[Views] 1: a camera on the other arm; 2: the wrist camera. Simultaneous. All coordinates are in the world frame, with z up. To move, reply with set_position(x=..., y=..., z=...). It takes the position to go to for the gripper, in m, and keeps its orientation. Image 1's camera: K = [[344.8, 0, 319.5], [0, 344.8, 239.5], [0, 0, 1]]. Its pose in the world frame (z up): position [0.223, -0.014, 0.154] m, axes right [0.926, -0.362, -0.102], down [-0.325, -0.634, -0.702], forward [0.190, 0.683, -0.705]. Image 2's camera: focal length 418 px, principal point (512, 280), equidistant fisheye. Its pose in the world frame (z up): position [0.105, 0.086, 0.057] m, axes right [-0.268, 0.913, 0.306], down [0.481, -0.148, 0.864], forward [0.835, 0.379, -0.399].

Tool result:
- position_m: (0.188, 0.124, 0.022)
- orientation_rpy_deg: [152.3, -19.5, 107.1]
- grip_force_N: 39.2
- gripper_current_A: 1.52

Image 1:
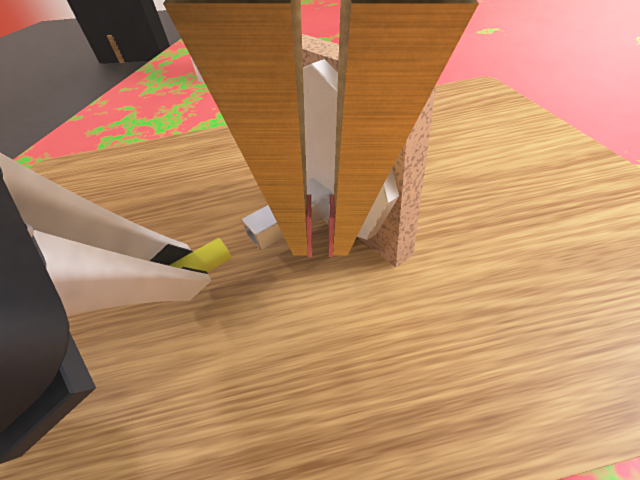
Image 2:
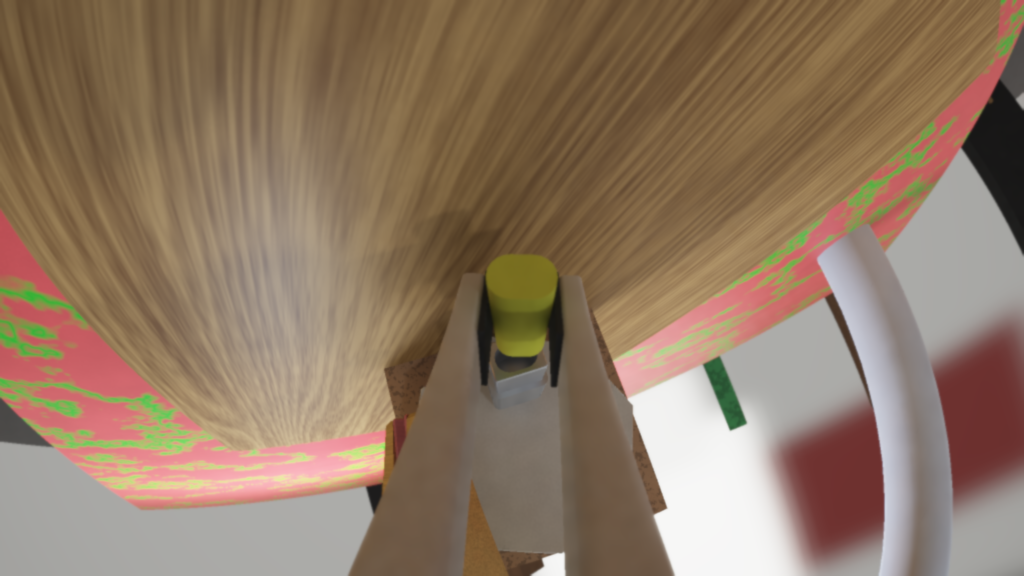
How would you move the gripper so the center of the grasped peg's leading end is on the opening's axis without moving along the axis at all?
set_position(x=0.188, y=0.123, z=0.022)
